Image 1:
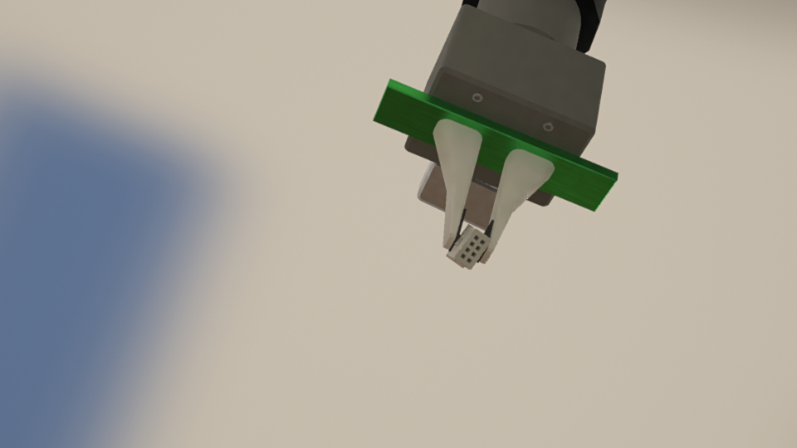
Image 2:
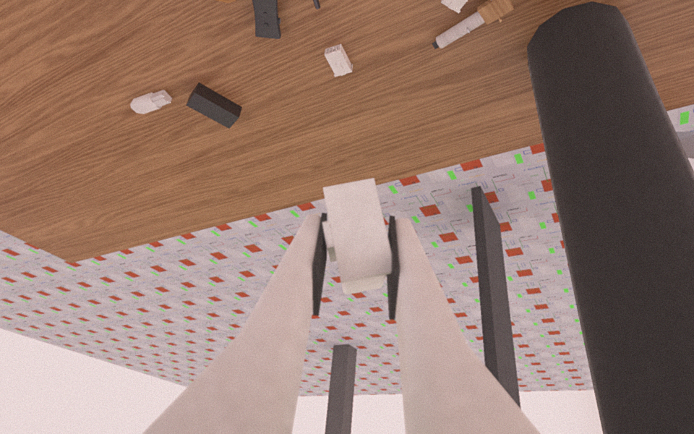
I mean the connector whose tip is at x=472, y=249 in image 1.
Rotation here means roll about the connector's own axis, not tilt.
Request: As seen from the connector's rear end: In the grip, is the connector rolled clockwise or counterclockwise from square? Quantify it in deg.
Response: 14 degrees counterclockwise
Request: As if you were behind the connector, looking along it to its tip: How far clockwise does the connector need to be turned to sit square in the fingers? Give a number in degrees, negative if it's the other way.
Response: 14
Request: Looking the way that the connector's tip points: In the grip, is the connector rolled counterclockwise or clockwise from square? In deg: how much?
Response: 14 degrees counterclockwise
